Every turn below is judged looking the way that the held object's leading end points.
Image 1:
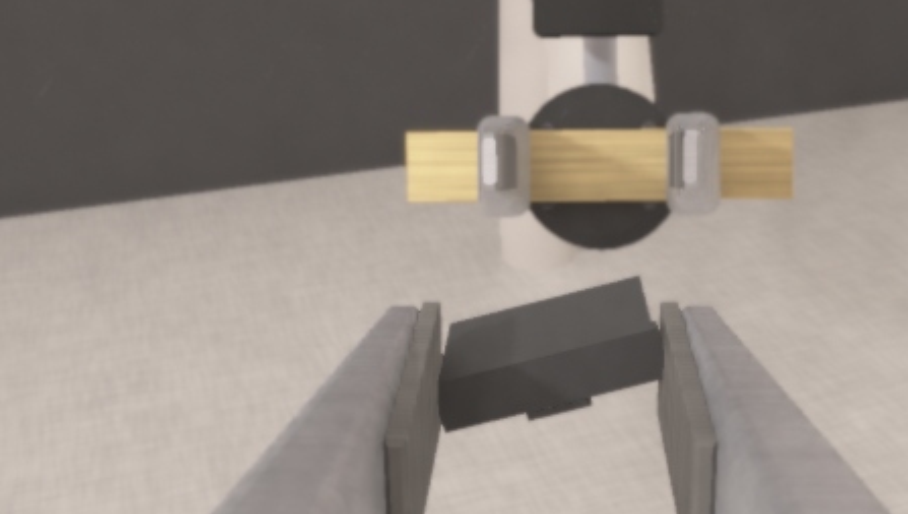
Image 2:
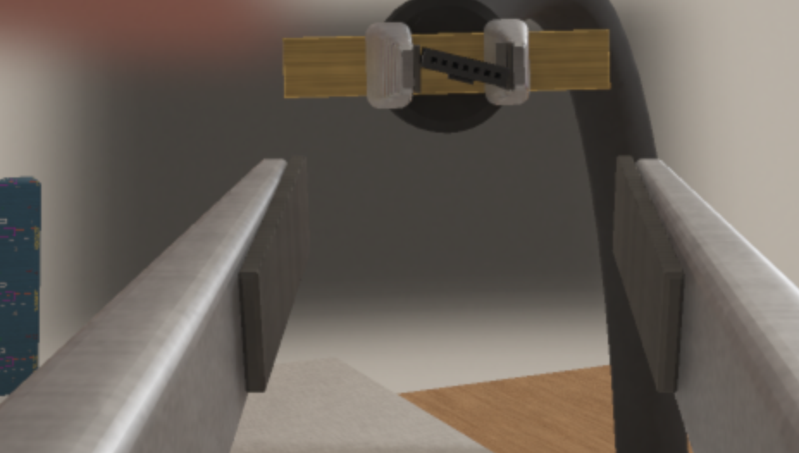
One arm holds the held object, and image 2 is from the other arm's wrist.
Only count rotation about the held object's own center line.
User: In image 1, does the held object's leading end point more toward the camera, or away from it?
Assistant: away

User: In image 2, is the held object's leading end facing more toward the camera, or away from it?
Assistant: toward

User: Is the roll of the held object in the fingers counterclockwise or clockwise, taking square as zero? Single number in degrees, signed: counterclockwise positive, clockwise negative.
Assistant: 15
